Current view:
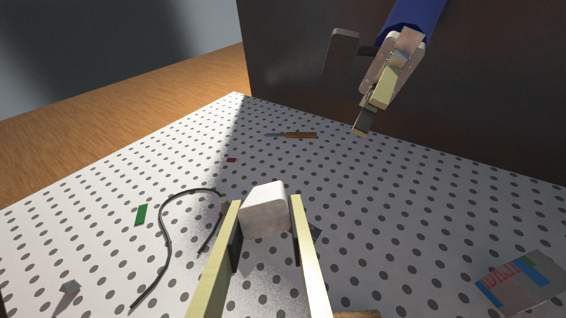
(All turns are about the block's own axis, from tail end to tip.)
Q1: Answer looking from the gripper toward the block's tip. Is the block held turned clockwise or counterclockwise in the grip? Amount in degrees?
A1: 9 degrees counterclockwise
